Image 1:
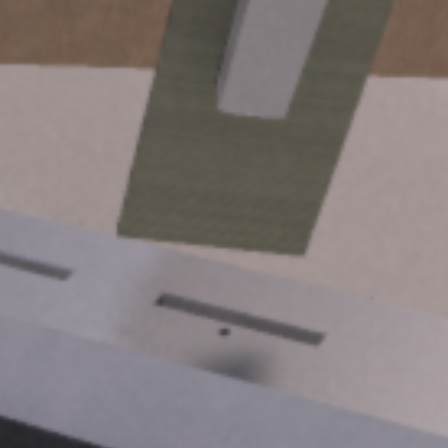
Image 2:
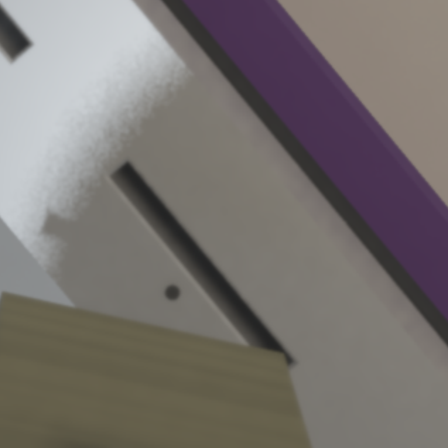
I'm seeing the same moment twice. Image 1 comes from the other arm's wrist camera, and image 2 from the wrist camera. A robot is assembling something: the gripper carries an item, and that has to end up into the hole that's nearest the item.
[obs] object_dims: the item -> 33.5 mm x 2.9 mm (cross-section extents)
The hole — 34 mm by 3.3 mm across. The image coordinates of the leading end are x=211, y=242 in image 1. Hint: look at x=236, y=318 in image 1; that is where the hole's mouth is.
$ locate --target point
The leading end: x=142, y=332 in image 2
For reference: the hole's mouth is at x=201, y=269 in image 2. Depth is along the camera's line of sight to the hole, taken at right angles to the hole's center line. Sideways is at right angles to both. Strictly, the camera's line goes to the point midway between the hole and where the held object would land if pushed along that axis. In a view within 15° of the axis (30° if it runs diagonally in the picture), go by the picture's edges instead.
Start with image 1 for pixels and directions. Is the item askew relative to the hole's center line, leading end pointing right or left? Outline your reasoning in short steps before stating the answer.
Leading end at x=211, y=242
20 mm back along its center line: x=236, y=157
If it were straight, that would be at x=203, y=144
The difference has a component of 31.8 px right
At about 5.94 px/mm, that's 31.8 / 5.94 = 5.4 mm
Its back end leans asin(5.4 / 20) = 16° that way, so its leading end points left
Final answer: Left

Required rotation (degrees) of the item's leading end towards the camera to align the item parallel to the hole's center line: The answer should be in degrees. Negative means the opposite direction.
10

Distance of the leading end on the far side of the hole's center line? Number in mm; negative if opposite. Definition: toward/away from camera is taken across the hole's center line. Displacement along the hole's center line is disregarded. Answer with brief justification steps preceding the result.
Image 1: leading end at x=211, y=242, hole at x=236, y=318
Image 2: leading end at x=142, y=332, hole at x=201, y=269
Let g be the gap along the axis, d the offset away from image 1's camera, and s the offset to the right in image 1
s ≈ -3.6 mm
In image 1 it looks 13.8 mm out along the axis: 0.81 g + 0.58 d = 13.8
In image 2 it looks 9.3 mm out along the axis: 0.25 g - 0.97 d - 0.03 s = 9.3
Solving: g = 20.1 mm, d = -4.3 mm
Final answer: -4.3

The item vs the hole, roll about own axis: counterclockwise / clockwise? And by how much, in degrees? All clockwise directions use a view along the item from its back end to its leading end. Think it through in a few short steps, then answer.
Across its leading end, its midline runs from x=117, y=232 to x=303, y=252
Matched to the hole, that would run from x=130, y=198 to x=293, y=286
So it's rolled about 33° counterclockwise
Final answer: 33° counterclockwise

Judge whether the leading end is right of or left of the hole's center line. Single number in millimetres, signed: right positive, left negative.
-3.6
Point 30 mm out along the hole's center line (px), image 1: x=227, y=180
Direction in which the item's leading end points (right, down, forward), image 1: [-0.21, 0.67, 0.71]
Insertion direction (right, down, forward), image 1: [0.06, 0.80, 0.60]
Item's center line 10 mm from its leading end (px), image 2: x=147, y=381
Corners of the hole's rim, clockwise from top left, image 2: x=108, y=176, x=127, y=161, x=294, y=362, x=274, y=377
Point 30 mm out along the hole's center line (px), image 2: x=174, y=334
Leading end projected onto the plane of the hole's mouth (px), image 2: x=164, y=289
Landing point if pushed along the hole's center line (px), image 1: x=218, y=333
